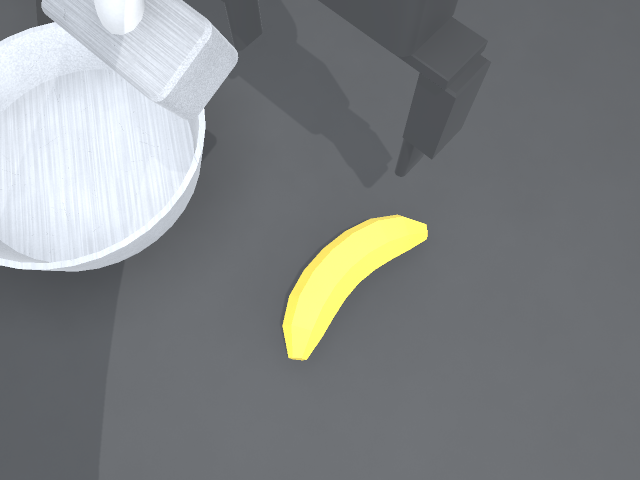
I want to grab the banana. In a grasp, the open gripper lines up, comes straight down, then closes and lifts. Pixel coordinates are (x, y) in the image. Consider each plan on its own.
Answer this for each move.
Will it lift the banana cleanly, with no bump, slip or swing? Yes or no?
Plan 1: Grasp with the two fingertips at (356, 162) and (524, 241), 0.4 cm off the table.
No
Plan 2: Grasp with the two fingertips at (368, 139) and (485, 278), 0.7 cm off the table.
No
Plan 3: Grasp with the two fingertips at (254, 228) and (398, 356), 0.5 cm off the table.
Yes
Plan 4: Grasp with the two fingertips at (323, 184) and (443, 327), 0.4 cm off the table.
Yes
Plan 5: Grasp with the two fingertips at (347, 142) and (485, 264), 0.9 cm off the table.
No
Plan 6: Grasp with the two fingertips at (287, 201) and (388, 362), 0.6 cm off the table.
Yes
